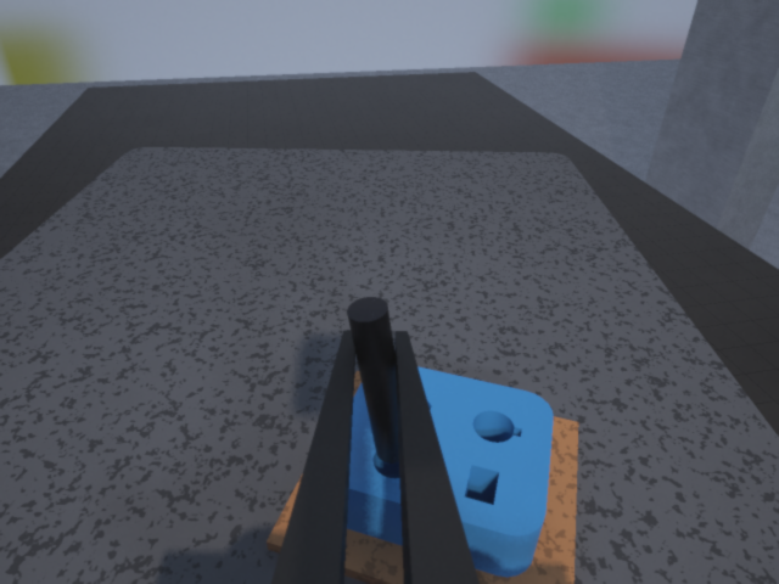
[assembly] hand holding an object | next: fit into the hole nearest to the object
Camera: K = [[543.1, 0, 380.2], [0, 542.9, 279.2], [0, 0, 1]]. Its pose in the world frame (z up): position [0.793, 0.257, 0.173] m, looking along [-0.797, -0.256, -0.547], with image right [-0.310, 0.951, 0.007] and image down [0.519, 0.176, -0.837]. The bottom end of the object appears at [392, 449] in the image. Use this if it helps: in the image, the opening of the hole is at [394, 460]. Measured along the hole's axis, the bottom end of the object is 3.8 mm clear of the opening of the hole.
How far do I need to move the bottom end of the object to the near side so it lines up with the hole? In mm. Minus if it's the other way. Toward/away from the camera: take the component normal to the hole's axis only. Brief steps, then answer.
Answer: Leading end at [392, 449], hole at [394, 460]
Gap along the axis ≈ 3.8 mm
Pushed straight in, it lands at [392, 456]
Its miss has a component of 3.6 px to the far side
Scale that way ≈ 2.51 px/mm
Offset = 3.6 / 2.51 = 1.4 mm
Final answer: 1.4
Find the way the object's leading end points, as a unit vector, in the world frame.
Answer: [-0.05, 0.13, -0.99]
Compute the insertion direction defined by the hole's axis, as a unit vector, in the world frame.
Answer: [0.00, 0.00, -1.00]
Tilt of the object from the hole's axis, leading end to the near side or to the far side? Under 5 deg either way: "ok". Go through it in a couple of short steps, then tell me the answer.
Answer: Leading end at [392, 449]
50 mm back along its center line: [371, 330]
If it were straight, that would be at [396, 327]
The difference has a component of 2.0 px to the near side
At about 2.28 px/mm, that's 2.0 / 2.28 = 0.9 mm
Its top leans asin(0.9 / 50) = 1° that way, so its leading end points to the far side
Final answer: ok
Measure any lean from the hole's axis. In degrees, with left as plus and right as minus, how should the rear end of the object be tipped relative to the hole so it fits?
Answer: -8°
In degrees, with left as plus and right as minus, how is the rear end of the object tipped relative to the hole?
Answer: +8°
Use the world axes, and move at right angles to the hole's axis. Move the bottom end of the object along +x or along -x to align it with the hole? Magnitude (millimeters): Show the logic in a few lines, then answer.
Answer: Move right ≈ 0.6 mm, along [-0.27, 0.96, 0.00]
Move to the far side ≈ -1.4 mm, along [-0.96, -0.27, 0.00]
x: 0.6 × -0.27 + -1.4 × -0.96 = 1.2 mm
Final answer: 1.2 mm +x
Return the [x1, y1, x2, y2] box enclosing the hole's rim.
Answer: [373, 443, 415, 478]
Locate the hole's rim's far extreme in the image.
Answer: [394, 443]
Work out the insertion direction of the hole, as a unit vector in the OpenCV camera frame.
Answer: [-0.01, 0.84, 0.55]
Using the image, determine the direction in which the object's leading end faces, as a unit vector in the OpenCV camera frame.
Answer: [0.13, 0.82, 0.55]
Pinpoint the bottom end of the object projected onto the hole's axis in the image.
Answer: [394, 452]
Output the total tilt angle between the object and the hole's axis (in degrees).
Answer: 8
